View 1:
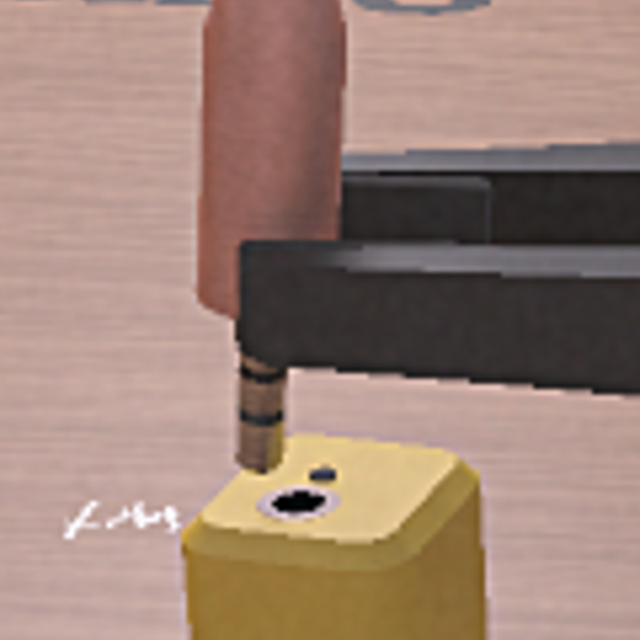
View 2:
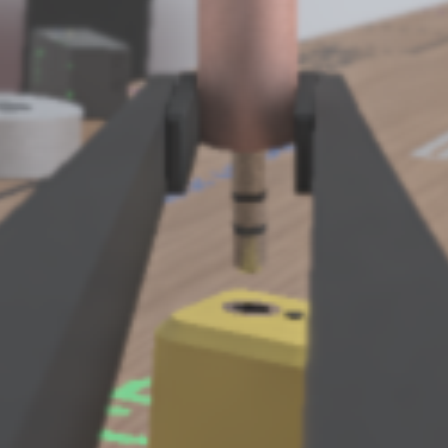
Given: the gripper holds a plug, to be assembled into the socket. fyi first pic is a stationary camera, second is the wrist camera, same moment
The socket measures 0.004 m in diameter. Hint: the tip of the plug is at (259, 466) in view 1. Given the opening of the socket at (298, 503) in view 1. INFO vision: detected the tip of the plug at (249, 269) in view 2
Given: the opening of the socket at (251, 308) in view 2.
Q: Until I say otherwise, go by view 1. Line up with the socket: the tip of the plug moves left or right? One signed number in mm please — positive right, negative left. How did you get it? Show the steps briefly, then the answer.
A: Lower end at (259, 466), socket at (298, 503)
Gap along the axis ≈ 3.5 mm
Pushed straight in, it lands at (262, 508)
Its miss has a component of 36.3 px left
Scale that way ≈ 13.62 px/mm
Offset = 36.3 / 13.62 = 2.7 mm
=> 2.7

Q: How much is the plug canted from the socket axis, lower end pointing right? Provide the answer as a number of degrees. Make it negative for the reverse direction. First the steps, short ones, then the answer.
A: Lower end at (259, 466)
30 mm back along its center line: (273, 90)
If it were straight, that would be at (230, 80)
The difference has a component of 42.0 px right
At about 14.27 px/mm, that's 42.0 / 14.27 = 2.9 mm
Its upper end leans asin(2.9 / 30) = 6° that way, so its lower end points left
=> -6

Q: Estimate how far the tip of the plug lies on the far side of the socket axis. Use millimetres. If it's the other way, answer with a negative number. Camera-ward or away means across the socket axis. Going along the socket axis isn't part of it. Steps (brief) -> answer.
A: View 1: lower end at (259, 466), socket at (298, 503)
View 2: lower end at (249, 269), socket at (251, 308)
Let g be the gap along the axis, d the offset away from view 1's camera, and s the offset to the right in view 1
s ≈ -2.7 mm
In view 1 it looks 2.9 mm out along the axis: 0.91 g + 0.41 d = 2.9
In view 2 it looks -0.5 mm across the axis (right is positive): 1.0 d - 0.04 s = -0.5
Solving: g = 3.5 mm, d = -0.6 mm
=> -0.6

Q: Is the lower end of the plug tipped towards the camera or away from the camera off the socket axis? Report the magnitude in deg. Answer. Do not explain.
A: away, 4 degrees

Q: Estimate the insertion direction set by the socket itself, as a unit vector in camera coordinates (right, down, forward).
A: [0.00, 0.91, 0.42]

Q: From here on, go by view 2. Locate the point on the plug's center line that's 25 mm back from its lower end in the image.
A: (247, 34)

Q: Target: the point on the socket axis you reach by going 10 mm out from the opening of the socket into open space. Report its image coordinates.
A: (258, 213)

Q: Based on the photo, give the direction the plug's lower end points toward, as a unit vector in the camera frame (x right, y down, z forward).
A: [0.00, 0.97, 0.22]

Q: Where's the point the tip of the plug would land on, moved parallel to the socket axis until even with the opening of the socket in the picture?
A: (247, 301)
